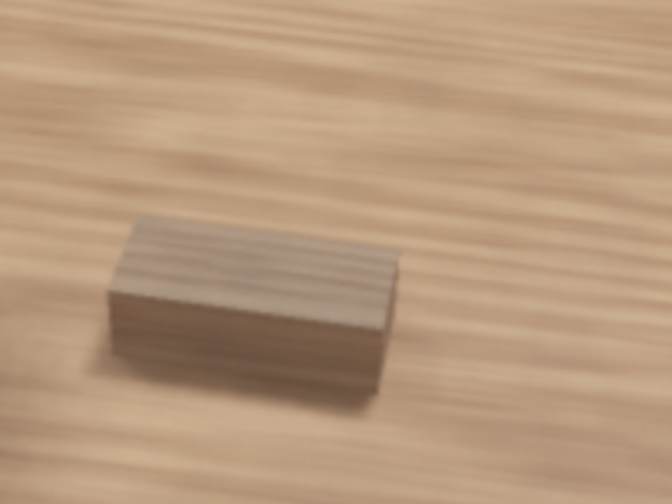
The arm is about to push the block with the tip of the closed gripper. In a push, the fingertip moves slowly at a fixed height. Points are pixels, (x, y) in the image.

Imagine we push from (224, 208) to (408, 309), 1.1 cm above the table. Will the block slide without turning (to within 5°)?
No
